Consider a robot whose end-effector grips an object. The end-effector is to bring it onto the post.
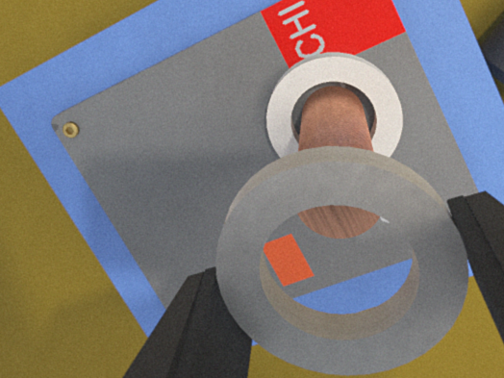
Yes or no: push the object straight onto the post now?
Yes. It's lined up and straight, so guide it straight on.

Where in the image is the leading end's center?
[336, 252]

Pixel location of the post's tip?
[338, 199]

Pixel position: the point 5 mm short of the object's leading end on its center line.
[337, 274]

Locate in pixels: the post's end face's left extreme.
[293, 200]

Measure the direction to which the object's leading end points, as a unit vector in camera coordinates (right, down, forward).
[0.15, -0.28, 0.95]

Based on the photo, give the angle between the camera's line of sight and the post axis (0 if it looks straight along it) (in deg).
29

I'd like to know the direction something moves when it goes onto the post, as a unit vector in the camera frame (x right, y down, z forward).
[0.15, -0.28, 0.95]

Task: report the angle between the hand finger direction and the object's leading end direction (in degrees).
3

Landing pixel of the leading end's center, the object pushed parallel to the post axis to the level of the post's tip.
[333, 195]

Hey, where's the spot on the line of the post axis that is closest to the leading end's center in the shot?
[342, 256]

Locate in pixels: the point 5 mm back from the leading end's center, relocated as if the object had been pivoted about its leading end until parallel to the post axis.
[337, 274]
